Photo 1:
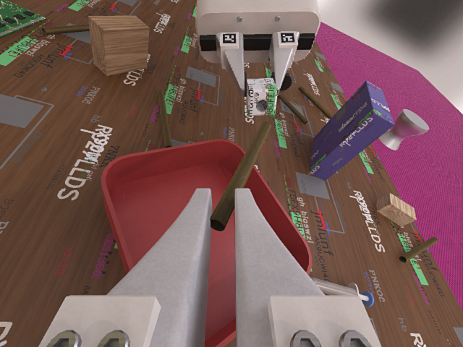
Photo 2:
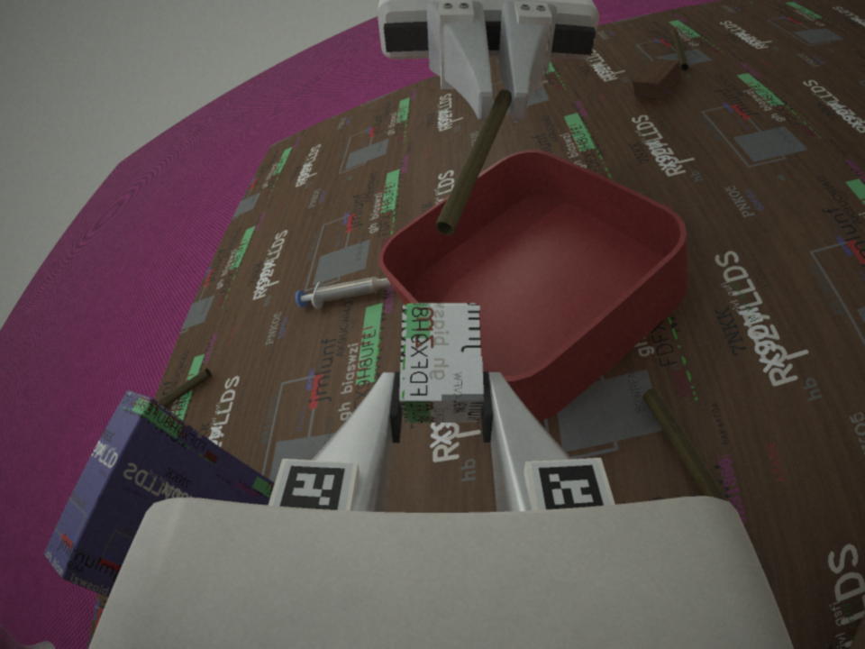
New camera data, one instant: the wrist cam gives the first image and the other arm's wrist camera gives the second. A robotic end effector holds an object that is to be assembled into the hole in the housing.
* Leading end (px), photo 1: (266, 126)
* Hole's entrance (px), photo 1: (262, 105)
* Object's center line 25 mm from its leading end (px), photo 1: (256, 145)
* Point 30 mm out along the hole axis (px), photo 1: (266, 122)
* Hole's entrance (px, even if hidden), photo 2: (441, 320)
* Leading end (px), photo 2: (444, 228)
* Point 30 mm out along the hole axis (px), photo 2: (440, 244)
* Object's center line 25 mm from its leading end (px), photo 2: (466, 181)
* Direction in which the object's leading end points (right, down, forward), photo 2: [-0.35, 0.83, -0.44]
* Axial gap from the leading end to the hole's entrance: 36.7 mm
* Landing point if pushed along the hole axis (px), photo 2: (445, 319)
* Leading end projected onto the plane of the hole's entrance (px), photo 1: (260, 105)

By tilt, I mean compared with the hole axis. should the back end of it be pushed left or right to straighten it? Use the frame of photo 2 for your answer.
left

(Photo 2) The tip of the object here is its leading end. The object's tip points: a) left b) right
a

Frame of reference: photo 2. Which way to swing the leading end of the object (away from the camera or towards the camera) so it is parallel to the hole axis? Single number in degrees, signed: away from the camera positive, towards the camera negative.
1

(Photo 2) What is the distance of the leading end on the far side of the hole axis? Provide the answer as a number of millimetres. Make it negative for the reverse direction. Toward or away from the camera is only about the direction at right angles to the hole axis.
-0.6
